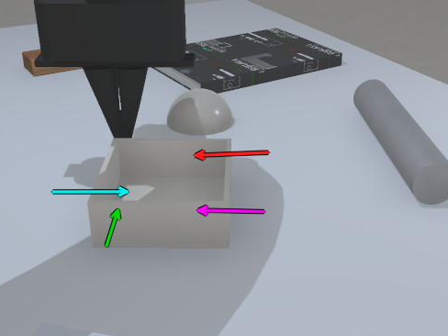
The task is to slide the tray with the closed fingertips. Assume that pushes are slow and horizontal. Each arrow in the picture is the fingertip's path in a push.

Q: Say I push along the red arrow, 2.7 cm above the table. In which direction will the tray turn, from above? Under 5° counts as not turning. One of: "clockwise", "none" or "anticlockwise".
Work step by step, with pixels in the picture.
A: The push goes from (267, 152) to (195, 155).
In the picture, it goes mostly left.
The center of mass is at (167, 195). Projected to the push's height, it's at (166, 180).
The push's line passes above the center of mass.
Pushing left, above the center of mass, turns it counterclockwise.
Answer: anticlockwise
